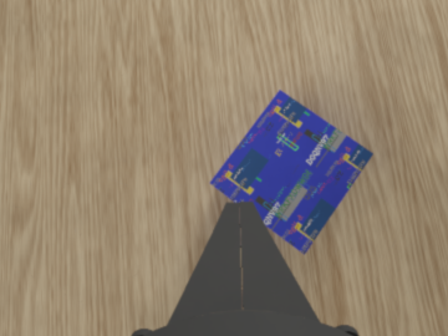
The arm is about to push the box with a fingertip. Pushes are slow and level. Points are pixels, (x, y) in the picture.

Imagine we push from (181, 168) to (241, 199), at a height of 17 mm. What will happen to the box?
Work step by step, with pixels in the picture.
In the picture, it goes mostly right.
The center of mass is at (284, 173). Projected to the push's height, it's at (281, 176).
The push's line passes below the center of mass.
Pushing right, below the center of mass, turns it counterclockwise.
Answer: It slides, and turns counterclockwise by about 25° (seen from above).
